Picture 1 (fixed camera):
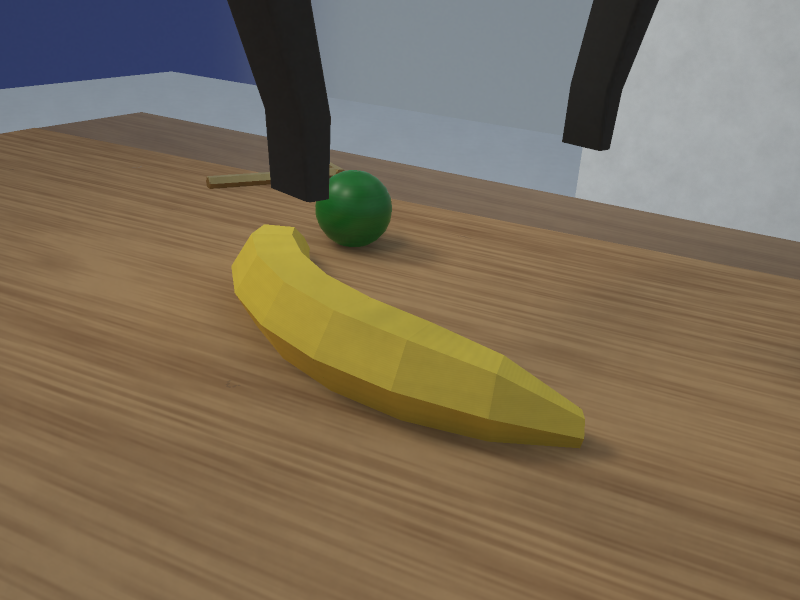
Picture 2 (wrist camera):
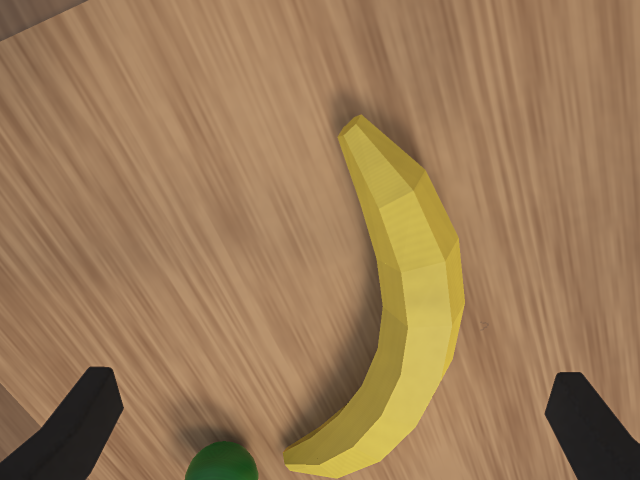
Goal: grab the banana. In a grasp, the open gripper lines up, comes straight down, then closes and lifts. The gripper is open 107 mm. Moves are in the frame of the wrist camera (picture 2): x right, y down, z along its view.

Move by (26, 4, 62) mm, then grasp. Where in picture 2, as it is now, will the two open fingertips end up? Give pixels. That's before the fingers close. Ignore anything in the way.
(255, 348) and (538, 351)

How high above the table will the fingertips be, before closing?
7 mm

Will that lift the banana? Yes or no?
Yes
